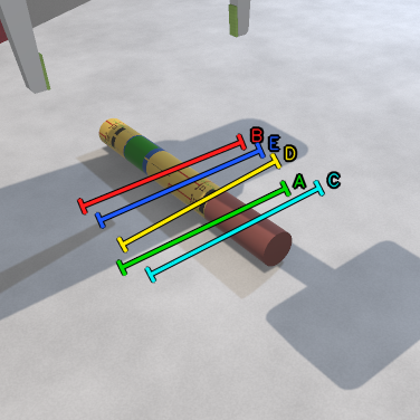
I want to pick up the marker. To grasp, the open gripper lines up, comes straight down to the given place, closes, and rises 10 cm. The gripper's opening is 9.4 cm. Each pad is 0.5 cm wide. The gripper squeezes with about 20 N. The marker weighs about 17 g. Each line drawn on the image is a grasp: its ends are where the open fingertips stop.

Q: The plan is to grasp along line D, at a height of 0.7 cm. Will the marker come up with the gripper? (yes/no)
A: yes
